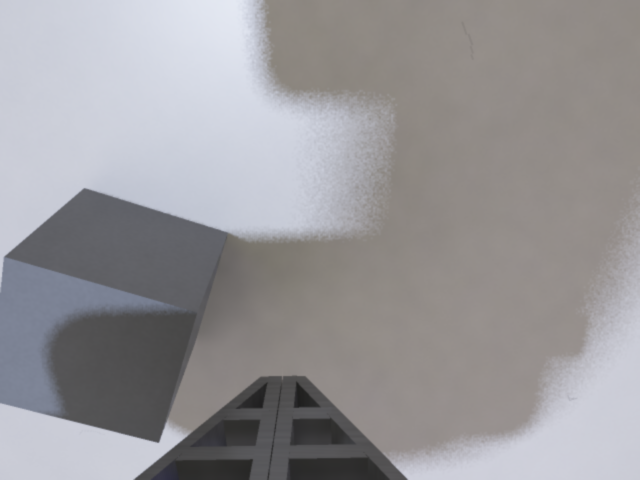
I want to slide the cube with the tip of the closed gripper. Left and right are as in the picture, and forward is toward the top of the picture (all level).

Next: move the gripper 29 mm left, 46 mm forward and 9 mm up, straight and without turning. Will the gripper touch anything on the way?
Yes.

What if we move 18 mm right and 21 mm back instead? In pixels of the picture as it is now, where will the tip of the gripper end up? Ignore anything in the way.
(373, 467)

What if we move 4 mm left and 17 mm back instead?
(267, 452)
